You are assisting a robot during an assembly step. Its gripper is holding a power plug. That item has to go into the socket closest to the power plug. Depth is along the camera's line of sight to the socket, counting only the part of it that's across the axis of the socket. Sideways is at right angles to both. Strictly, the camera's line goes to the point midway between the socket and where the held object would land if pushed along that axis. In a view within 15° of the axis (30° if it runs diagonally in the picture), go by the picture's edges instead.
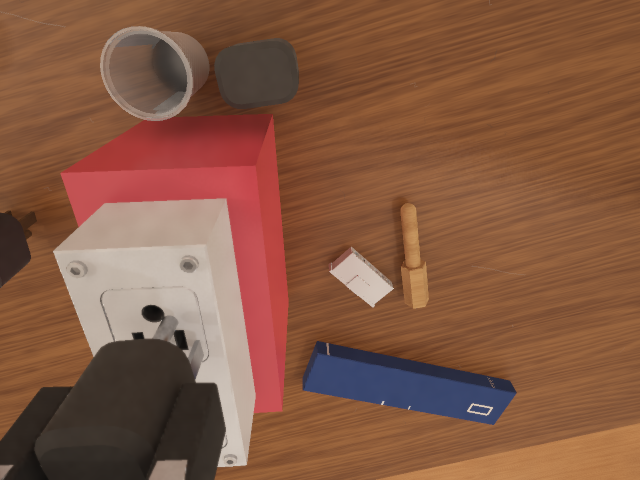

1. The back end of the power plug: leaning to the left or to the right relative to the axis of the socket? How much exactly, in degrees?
2.2° left
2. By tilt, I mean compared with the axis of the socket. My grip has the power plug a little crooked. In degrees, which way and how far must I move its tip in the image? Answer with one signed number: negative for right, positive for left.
2.2°
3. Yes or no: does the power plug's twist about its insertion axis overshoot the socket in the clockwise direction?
No
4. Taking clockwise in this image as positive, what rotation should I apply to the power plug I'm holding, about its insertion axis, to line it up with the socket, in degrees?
+3.4°
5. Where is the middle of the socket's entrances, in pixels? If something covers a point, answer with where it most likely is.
x=157, y=328
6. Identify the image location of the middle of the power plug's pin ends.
x=175, y=335
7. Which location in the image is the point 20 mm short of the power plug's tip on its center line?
x=152, y=386
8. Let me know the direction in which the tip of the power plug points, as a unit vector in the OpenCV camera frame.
[-0.02, -0.46, 0.89]
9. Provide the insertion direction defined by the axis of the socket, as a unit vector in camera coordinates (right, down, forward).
[-0.05, -0.47, 0.88]
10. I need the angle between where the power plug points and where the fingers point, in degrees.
0.0
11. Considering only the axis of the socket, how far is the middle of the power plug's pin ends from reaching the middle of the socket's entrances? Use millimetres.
2.4 mm
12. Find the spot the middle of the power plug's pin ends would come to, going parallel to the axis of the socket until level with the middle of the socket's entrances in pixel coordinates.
x=177, y=330
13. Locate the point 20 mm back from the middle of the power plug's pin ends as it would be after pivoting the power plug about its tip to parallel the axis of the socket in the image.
x=155, y=386
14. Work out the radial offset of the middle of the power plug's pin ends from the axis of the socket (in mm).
6.3
